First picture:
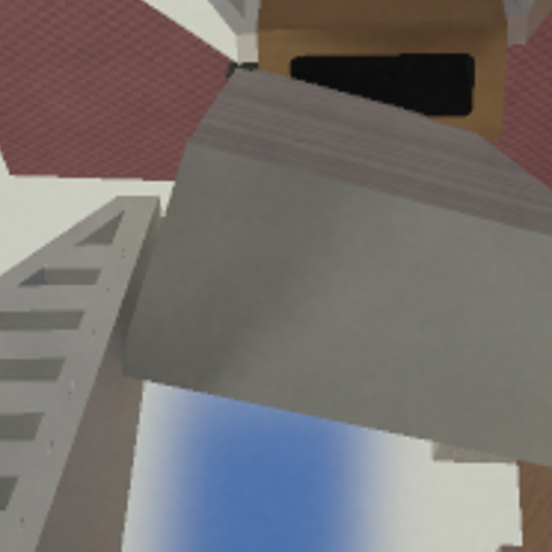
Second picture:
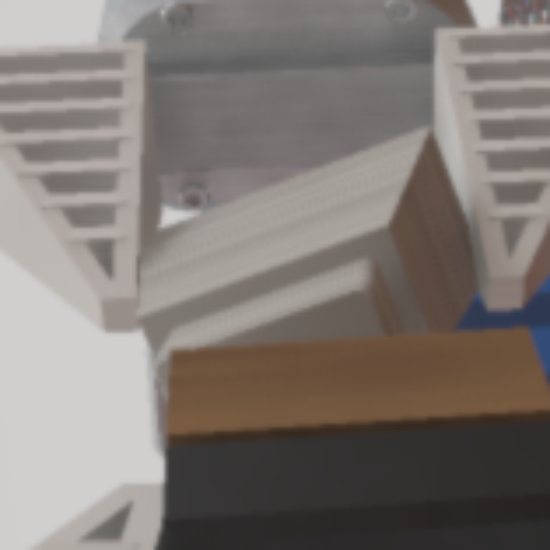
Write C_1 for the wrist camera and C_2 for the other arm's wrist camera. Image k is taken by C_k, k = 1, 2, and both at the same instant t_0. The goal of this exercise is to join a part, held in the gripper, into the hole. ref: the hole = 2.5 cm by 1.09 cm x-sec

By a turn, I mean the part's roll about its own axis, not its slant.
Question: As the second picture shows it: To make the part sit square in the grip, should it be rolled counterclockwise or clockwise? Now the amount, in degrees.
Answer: 19° clockwise
